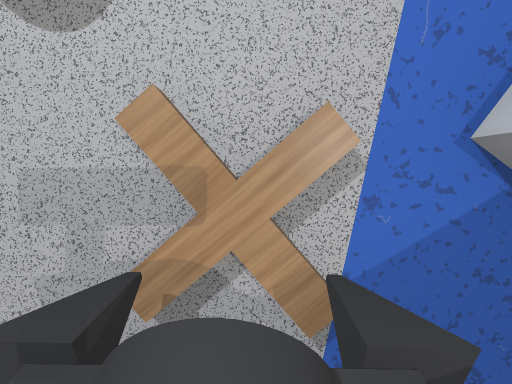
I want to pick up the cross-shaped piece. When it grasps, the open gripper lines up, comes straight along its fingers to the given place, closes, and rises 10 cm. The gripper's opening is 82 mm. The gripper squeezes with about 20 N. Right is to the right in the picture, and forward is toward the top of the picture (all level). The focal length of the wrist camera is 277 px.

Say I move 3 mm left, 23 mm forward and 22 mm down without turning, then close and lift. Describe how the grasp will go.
It's held firmly, and lifts cleanly.
